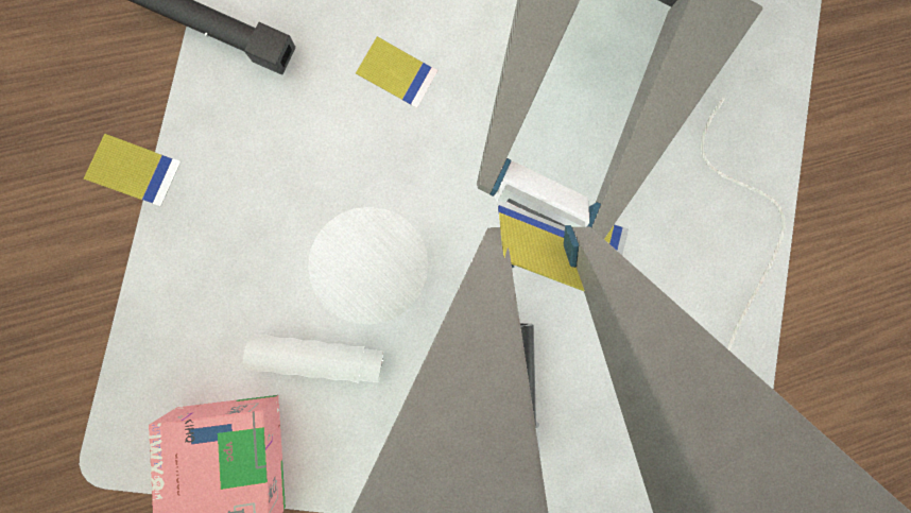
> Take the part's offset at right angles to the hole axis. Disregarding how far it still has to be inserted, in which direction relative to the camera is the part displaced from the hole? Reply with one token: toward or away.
toward
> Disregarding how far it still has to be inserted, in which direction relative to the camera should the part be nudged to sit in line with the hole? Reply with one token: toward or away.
away
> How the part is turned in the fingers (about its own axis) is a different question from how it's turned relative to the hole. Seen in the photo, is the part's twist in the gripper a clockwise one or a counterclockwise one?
It's a clockwise twist.
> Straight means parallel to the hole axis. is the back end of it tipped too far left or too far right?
right
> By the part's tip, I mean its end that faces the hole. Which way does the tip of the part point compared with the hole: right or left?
Left
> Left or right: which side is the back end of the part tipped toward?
Right
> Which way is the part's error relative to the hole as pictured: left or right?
Left
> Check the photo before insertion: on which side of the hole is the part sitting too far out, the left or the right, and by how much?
The left, 3.5 mm
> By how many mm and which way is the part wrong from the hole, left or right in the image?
3.5 mm left
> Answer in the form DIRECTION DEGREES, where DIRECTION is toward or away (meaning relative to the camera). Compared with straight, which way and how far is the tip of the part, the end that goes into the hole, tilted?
away 4.0
